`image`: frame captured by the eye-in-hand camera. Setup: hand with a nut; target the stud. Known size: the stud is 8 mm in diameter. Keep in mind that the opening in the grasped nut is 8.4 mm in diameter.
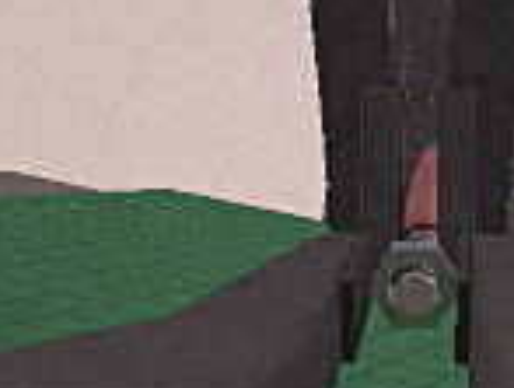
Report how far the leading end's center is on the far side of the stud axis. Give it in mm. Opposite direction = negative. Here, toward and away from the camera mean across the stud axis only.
-3.9
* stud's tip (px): (416, 296)
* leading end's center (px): (414, 278)
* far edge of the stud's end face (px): (412, 317)
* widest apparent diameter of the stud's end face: 45 px
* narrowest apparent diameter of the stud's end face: 43 px
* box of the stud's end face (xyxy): [393, 274, 438, 317]
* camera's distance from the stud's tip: 18.6 cm
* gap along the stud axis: 2.8 mm
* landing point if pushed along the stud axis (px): (415, 273)
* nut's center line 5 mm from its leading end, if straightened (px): (413, 288)
